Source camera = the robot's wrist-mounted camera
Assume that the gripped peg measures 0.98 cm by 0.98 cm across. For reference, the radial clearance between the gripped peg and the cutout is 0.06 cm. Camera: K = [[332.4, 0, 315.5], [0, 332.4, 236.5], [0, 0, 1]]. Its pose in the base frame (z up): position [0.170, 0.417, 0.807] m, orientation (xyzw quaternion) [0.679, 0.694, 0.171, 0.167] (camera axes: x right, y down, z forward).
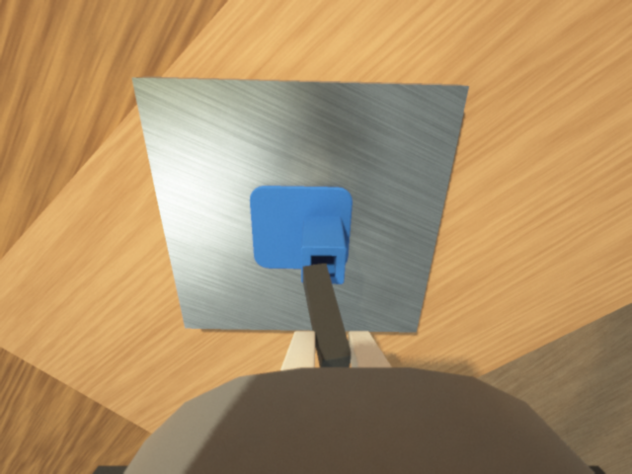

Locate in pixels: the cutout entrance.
[323, 266]

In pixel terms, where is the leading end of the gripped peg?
[314, 272]

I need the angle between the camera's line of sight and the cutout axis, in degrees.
33°

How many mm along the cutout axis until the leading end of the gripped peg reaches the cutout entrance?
6 mm

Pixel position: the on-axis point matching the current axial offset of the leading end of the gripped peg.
[323, 274]

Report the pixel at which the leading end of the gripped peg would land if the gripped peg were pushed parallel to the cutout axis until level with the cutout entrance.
[314, 264]

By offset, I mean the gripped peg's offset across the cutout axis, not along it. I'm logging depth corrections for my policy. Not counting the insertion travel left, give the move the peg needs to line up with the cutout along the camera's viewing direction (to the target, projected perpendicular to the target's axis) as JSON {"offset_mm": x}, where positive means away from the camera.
{"offset_mm": 1}

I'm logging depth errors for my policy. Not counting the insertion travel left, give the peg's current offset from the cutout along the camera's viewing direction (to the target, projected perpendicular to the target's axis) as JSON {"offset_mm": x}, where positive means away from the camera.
{"offset_mm": -1}

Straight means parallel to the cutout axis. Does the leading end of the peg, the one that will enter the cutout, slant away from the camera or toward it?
toward

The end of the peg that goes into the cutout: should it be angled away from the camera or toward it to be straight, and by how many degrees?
Away from the camera, 15°

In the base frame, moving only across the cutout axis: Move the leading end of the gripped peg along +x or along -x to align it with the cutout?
+x

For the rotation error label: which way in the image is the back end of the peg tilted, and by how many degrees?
Right, 10°

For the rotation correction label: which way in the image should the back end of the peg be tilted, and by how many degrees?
Left, 10°

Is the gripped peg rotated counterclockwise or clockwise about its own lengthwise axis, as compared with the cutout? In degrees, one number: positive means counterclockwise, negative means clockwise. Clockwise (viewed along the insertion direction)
1

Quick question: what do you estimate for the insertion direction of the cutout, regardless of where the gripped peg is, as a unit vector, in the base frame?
[0.00, 0.00, -1.00]

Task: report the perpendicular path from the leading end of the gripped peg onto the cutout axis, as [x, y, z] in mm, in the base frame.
[1.0, 3.9, 0.0]

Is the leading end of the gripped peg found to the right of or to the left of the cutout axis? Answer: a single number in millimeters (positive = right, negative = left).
-4

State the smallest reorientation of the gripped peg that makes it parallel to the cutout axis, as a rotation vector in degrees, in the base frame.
[11, -15, 0]

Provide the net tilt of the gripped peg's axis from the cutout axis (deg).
18°
